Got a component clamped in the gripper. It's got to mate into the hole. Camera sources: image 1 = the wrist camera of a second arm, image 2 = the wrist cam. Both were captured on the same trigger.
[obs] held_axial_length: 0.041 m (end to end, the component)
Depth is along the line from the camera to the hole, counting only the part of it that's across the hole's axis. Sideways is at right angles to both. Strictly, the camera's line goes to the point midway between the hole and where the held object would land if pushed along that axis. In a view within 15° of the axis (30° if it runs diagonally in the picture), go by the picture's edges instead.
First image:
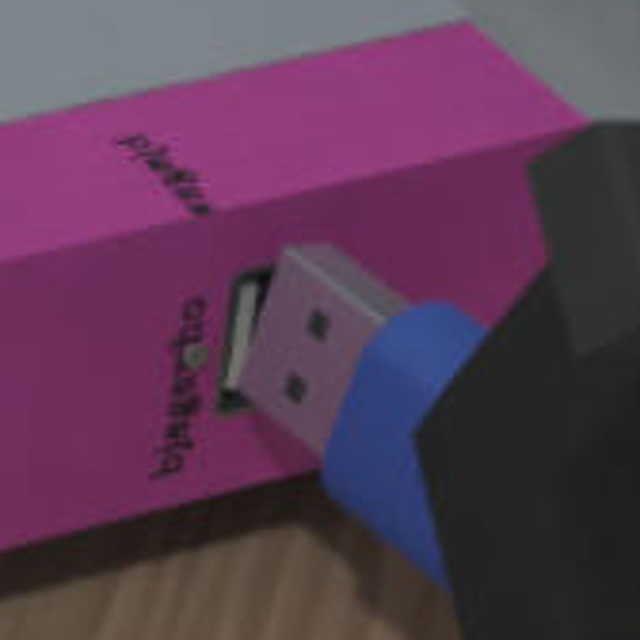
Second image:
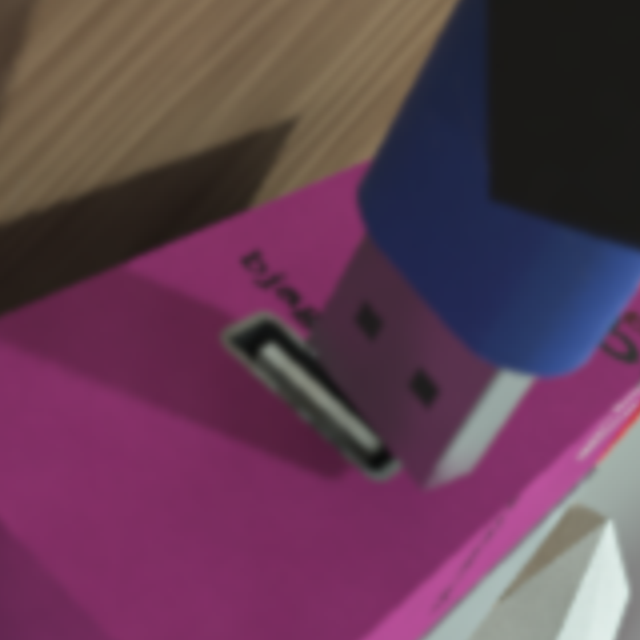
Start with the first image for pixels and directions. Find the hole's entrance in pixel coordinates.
(257, 339)
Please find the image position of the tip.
(279, 314)
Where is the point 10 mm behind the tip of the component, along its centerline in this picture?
(369, 384)
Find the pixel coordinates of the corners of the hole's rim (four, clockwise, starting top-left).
(238, 277), (299, 262), (276, 399), (218, 413)
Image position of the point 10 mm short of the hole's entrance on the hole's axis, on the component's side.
(329, 414)
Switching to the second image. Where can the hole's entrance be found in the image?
(319, 392)
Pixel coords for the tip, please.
(384, 406)
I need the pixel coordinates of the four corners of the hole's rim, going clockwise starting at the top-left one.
(225, 339), (268, 316), (414, 446), (375, 476)
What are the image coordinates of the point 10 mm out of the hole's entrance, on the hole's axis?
(392, 276)
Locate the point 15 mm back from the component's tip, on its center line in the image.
(489, 235)
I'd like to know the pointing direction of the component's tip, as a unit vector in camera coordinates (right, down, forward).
[-0.33, 0.77, 0.55]
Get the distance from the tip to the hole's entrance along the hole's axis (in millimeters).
2 mm
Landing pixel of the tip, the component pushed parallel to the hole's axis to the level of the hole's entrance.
(366, 433)
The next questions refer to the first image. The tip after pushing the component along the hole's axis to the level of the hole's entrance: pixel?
(262, 297)
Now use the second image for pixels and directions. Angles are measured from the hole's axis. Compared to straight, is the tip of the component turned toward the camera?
No
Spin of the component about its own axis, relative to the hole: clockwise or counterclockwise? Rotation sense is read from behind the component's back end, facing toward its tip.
clockwise
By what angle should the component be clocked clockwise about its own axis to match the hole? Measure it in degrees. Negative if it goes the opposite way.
-13.3
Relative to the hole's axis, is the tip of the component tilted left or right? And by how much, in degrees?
right, 1.4 deg
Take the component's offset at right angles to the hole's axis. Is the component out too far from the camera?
No
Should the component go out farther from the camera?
Yes
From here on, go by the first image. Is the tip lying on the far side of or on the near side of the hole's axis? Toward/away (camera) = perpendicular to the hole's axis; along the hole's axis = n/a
near side
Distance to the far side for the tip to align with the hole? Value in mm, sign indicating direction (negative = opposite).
3
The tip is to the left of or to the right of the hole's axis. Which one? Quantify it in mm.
right, 2 mm
